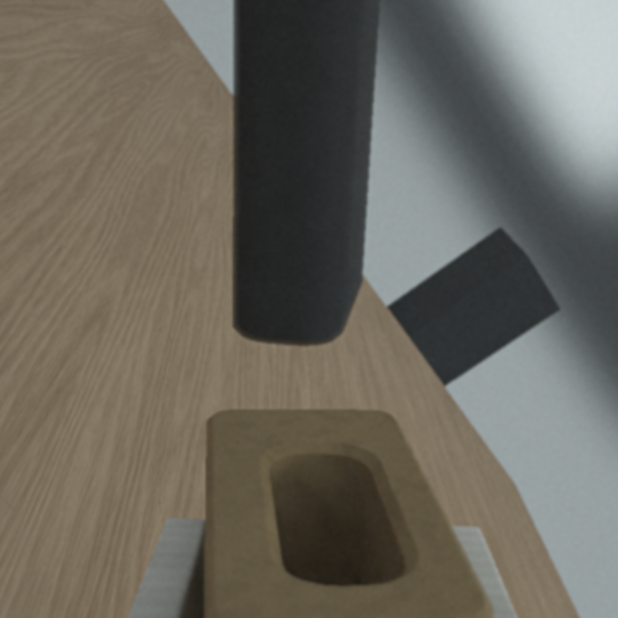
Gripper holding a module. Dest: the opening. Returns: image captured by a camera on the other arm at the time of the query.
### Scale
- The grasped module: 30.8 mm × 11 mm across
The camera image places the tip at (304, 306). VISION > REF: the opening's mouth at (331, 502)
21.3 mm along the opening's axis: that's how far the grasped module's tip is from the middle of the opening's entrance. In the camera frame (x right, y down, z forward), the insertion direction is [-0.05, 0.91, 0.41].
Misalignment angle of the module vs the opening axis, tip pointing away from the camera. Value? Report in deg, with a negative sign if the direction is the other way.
0
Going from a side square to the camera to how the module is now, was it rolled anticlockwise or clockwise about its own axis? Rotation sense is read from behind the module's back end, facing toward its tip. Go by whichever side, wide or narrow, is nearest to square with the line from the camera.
Clockwise
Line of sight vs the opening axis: 63°
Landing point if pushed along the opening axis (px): (297, 479)
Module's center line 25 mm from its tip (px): (313, 58)
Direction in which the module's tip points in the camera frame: [-0.05, 0.91, 0.41]
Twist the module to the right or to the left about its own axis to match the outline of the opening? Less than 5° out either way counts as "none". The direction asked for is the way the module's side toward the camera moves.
Right
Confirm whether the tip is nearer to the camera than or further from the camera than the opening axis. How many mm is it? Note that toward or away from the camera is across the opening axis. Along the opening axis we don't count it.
Further, 6 mm
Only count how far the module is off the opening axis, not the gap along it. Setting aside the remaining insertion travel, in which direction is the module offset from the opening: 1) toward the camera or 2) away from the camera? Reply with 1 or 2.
2
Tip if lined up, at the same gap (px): (341, 322)
